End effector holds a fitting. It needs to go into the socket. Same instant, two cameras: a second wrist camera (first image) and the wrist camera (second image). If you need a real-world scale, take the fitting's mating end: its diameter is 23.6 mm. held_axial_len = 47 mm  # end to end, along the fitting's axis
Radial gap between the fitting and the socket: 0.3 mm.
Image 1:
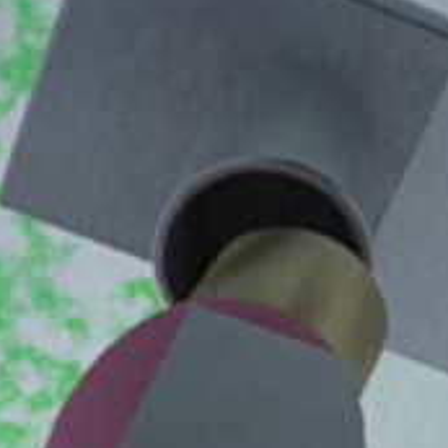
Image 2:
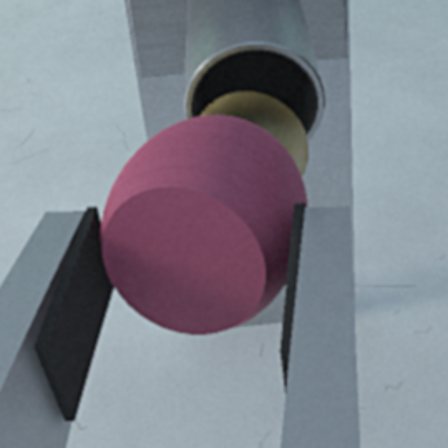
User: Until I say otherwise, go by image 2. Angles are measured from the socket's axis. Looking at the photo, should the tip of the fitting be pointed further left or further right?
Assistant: It should be pointed further left.

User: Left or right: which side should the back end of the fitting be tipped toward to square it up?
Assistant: Right

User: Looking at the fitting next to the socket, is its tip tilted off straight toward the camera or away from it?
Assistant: Its tip is tilted off away from the camera.

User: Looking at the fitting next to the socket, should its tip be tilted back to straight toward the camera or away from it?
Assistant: Its tip should be tilted back toward the camera.

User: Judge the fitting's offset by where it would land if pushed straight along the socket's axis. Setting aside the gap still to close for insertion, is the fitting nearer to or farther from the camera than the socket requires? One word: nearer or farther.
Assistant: farther

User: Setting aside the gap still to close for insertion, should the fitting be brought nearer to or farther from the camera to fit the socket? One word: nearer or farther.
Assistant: nearer

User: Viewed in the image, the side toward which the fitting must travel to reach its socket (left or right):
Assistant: Right

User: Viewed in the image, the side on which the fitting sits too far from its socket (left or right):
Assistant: Left
